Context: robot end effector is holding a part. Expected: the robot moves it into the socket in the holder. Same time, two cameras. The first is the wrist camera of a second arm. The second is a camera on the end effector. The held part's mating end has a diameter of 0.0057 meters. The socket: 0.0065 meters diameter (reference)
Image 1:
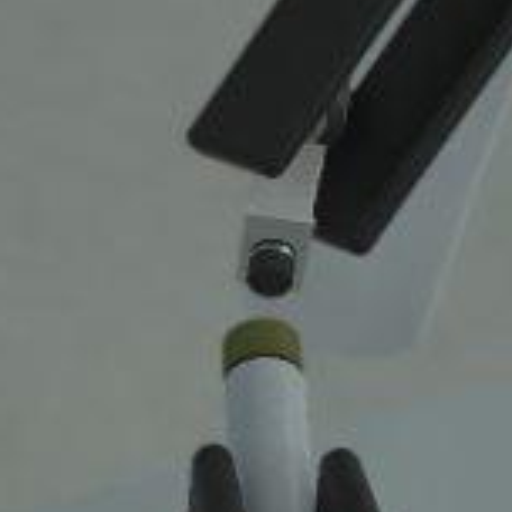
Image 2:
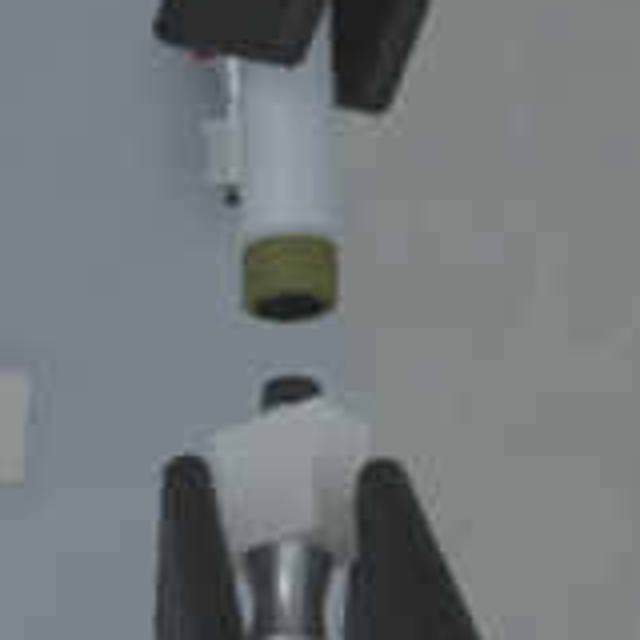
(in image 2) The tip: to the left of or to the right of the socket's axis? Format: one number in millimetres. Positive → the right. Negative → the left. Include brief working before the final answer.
Tip at [292, 389], socket at [290, 307]
Gap along the axis ≈ 9.0 mm
Pushed straight in, it lands at [290, 301]
Its miss has a component of 0.2 px to the right
Scale that way ≈ 10.43 px/mm
Offset = 0.2 / 10.43 = 0.0 mm
Answer: 0.0

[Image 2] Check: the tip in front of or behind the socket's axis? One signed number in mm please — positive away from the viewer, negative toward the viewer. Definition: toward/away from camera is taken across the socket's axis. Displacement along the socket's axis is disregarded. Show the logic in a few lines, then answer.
Image 2: tip at [292, 389], socket at [290, 307]
Image 1: tip at [269, 283], socket at [261, 342]
Let g be the gap along the axis, d the offset away from image 2's camera, and s the offset to the right in image 2
s ≈ 0.0 mm
In image 2 it looks 7.8 mm out along the axis: 0.93 g + 0.37 d = 7.8
In image 1 it looks 1.4 mm across the axis (right is positive): -0.88 d - 0.47 s = 1.4
Solving: g = 9.0 mm, d = -1.6 mm
Answer: -1.6

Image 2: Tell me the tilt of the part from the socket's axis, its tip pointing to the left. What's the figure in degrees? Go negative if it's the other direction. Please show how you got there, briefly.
Tip at [292, 389]
20 mm back along its center line: [288, 579]
If it were straight, that would be at [296, 591]
The difference has a component of 7.3 px to the left
At about 10.97 px/mm, that's 7.3 / 10.97 = 0.7 mm
Its rear end leans asin(0.7 / 20) = 2° that way, so its tip points to the right
Answer: -2

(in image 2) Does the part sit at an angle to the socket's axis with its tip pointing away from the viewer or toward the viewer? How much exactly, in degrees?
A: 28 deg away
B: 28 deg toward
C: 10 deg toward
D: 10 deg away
D
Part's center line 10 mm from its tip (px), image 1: [278, 223]
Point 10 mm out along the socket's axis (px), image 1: [257, 283]
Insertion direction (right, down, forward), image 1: [-0.03, 0.81, -0.58]
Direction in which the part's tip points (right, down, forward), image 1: [-0.19, 0.84, -0.51]
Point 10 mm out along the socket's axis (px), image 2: [292, 404]
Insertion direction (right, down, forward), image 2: [0.03, -0.97, 0.25]
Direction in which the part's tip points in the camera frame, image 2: [0.09, -0.91, 0.41]
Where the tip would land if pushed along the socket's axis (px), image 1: [272, 337]
